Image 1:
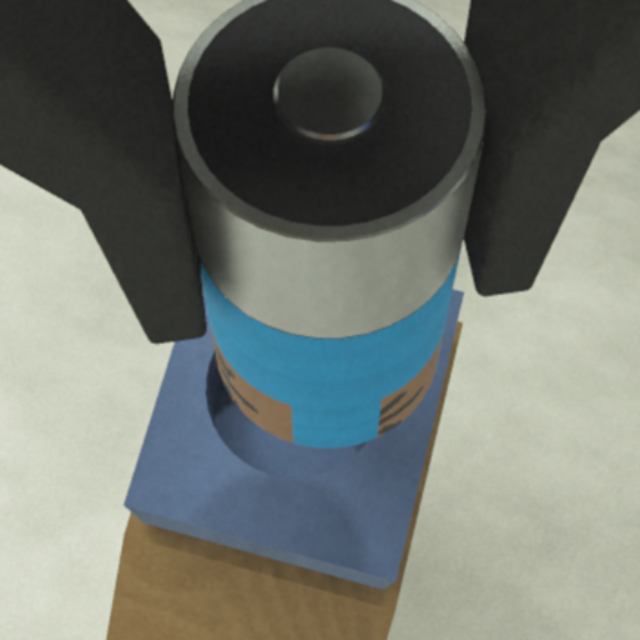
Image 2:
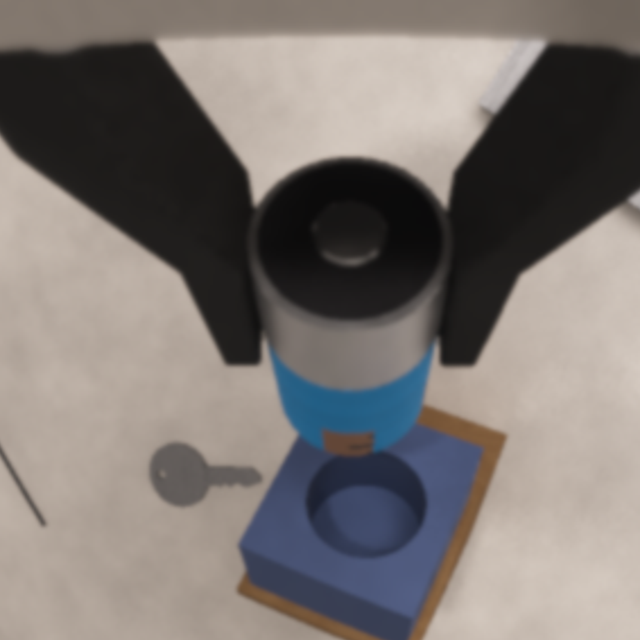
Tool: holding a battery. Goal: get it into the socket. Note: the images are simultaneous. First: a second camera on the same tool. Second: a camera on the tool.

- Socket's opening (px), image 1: (295,386)
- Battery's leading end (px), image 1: (327,341)
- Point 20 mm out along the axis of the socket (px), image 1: (295,357)
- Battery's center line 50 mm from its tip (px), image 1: (329,99)
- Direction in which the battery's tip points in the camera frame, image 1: [-0.01, 0.49, 0.87]
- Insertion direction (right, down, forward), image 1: [-0.03, 0.33, 0.94]
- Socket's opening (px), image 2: (366,501)
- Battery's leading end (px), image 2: (352,386)
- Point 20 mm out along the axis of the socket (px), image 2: (368,461)
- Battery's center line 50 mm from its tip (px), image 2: (349,236)
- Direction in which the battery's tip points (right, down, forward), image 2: [0.01, 0.48, 0.88]
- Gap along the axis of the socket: 42.3 mm
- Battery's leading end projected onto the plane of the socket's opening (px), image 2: (351,487)
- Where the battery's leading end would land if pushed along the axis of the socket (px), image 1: (320,406)
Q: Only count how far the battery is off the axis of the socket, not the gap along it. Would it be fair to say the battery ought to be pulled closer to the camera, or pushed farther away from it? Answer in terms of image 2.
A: pulled
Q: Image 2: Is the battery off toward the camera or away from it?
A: away
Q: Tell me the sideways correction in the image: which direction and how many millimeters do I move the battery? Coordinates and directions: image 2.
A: Right, 3.3 mm
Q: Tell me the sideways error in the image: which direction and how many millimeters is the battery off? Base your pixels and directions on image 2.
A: Left, 3.3 mm
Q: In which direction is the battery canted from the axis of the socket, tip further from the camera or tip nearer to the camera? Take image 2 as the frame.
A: Further
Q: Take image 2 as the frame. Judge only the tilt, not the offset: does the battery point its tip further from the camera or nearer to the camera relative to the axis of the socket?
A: Further
